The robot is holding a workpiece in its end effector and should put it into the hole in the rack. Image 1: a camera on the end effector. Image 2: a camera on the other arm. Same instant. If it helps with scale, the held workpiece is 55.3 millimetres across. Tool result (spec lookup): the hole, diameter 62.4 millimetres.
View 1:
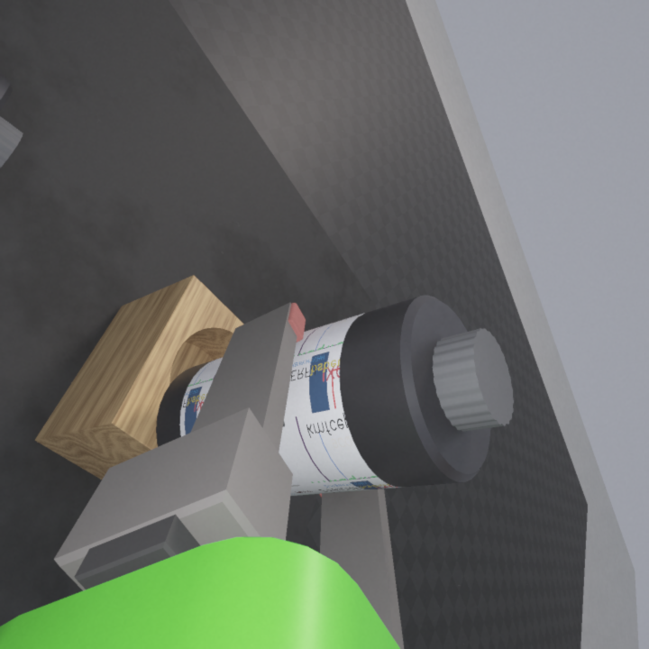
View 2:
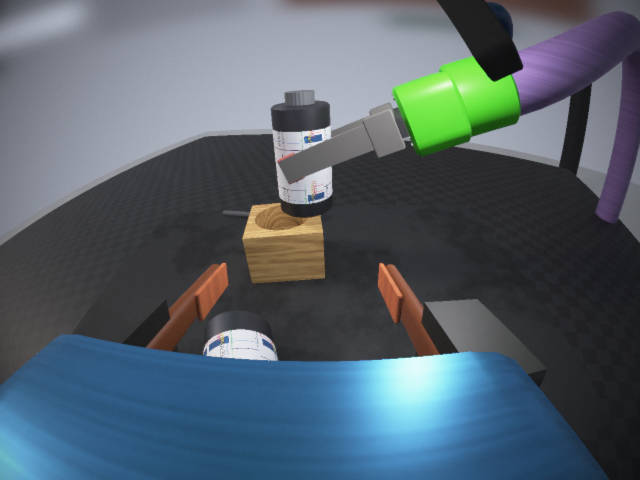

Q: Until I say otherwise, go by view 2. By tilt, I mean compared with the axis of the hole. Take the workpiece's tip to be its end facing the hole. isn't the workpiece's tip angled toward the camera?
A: no
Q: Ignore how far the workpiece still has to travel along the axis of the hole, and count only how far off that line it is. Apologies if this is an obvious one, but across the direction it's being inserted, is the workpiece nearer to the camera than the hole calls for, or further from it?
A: nearer
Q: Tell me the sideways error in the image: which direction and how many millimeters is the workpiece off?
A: Right, 27.7 mm
